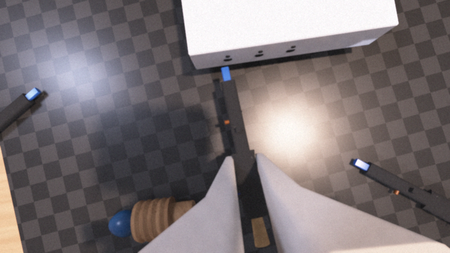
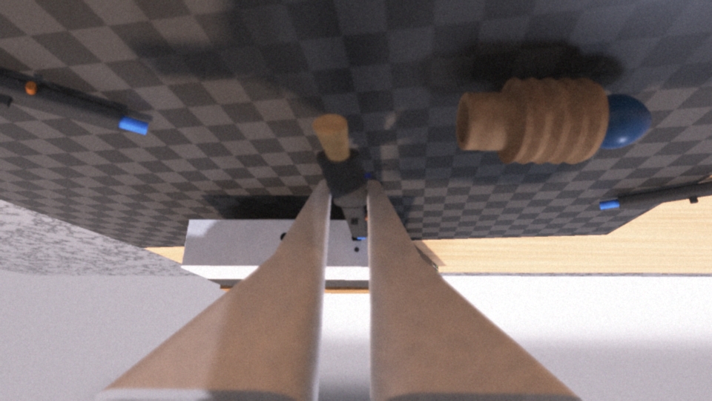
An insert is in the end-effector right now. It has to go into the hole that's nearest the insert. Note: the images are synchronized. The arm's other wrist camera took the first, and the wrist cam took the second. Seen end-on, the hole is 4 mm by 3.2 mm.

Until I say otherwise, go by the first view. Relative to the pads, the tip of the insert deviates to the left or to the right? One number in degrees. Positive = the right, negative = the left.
-6
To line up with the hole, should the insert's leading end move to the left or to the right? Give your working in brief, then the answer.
Tip at [224, 67], hole at [227, 59]
Gap along the axis ≈ 3.6 mm
Pushed straight in, it lands at [223, 60]
Its miss has a component of 4.2 px to the left
Scale that way ≈ 2.21 px/mm
Offset = 4.2 / 2.21 = 1.9 mm
Answer: Right
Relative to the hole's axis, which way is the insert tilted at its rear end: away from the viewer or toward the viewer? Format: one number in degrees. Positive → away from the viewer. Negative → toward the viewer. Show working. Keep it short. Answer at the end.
If it were straight, the insert would be seen about 73° from end-on
It's seen about 73° from end-on
Its rear end leans 73 - 73 = 0°
Answer: 0
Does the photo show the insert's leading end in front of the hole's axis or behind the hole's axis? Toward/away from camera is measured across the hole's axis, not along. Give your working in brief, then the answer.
The first view: tip at [224, 67], hole at [227, 59]
The second view: tip at [361, 236], hole at [356, 237]
Let g be the gap along the axis, d the offset away from the first view's camera, and s the offset to the right in the first view
s ≈ -1.9 mm
In the first view it looks 3.2 mm out along the axis: 0.95 g + 0.33 d = 3.2
In the second view it looks 0.3 mm out along the axis: 0.27 g + 0.96 d + 0.05 s = 0.3
Solving: g = 3.6 mm, d = -0.6 mm
Answer: In front
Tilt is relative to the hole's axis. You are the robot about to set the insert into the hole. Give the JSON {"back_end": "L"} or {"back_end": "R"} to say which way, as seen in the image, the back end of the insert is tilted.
{"back_end": "R"}
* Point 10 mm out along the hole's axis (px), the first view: [230, 81]
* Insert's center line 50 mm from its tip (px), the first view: [248, 177]
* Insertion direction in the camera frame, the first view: [-0.14, -0.99, 0.06]
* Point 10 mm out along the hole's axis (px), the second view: [356, 230]
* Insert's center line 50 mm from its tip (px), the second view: [347, 185]
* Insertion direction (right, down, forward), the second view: [0.02, 0.36, 0.93]
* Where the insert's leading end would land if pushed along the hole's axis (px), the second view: [361, 239]
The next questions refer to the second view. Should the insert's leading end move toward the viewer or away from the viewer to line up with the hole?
Away
